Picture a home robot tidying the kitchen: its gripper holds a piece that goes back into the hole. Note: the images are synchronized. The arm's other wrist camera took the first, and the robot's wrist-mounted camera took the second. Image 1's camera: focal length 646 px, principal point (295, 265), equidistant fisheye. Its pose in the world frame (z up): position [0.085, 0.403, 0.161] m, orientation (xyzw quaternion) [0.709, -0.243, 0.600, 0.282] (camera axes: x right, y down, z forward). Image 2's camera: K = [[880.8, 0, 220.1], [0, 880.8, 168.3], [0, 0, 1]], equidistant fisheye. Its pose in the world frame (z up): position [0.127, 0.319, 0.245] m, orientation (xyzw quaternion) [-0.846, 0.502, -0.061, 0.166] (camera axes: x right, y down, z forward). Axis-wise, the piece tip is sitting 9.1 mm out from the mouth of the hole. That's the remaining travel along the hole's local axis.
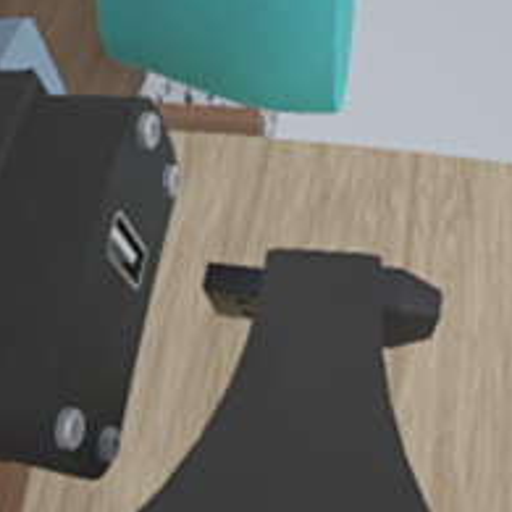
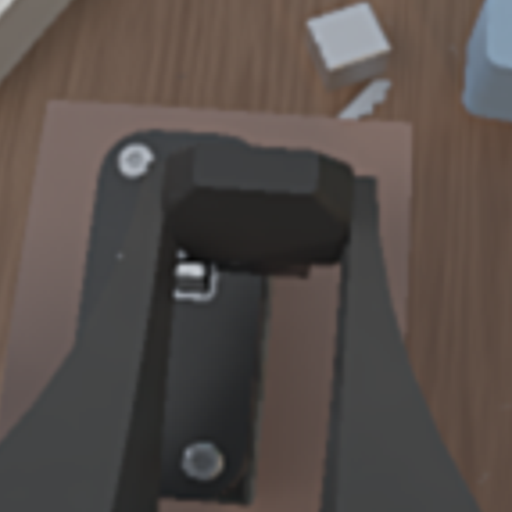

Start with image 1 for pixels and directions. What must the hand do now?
Shift the piece 4 mm toward the top of the picture and 13 mm toward the viewer. Then push it straight in.

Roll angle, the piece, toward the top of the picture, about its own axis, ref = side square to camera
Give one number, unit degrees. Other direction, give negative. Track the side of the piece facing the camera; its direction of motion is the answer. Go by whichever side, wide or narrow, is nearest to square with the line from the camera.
19
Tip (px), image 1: (211, 289)
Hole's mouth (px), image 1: (127, 252)
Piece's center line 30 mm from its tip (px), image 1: (411, 313)
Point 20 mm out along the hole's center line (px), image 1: (272, 268)
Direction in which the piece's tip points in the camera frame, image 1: [-0.99, -0.11, 0.13]
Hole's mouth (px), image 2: (166, 272)
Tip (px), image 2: (263, 258)
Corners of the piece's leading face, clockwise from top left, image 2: (218, 238), (311, 245), (309, 279), (214, 272)
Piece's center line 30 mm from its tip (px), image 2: (257, 181)
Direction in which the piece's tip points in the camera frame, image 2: [0.07, 0.34, 0.94]
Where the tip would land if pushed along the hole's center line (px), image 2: (264, 275)
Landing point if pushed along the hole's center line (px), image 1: (155, 282)
